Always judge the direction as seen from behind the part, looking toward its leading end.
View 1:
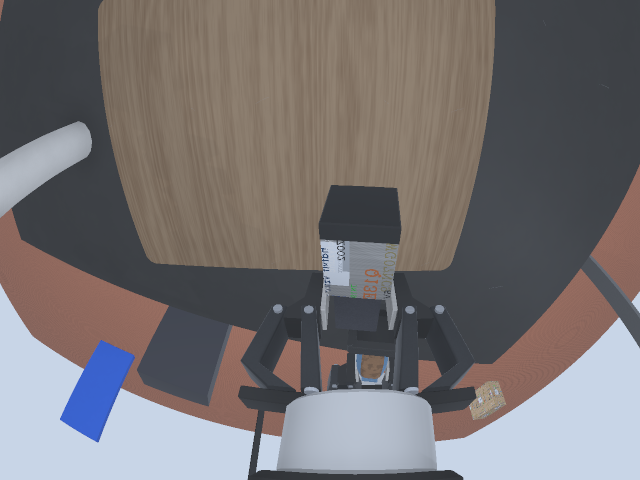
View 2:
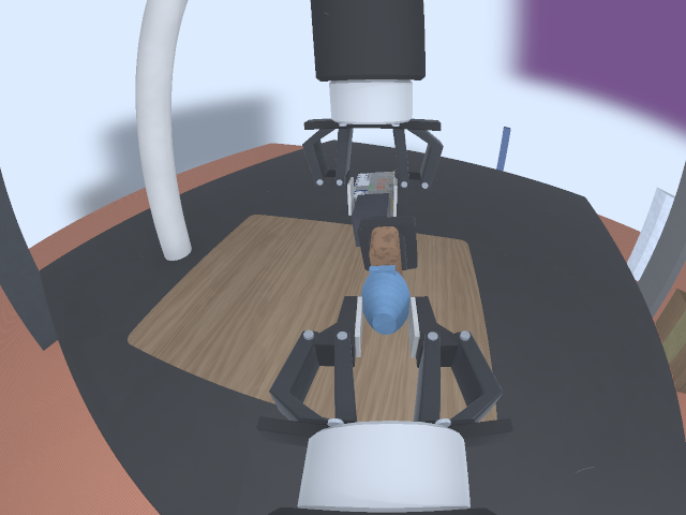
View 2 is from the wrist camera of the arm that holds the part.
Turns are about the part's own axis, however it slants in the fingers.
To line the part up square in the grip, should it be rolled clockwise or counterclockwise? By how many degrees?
7° clockwise
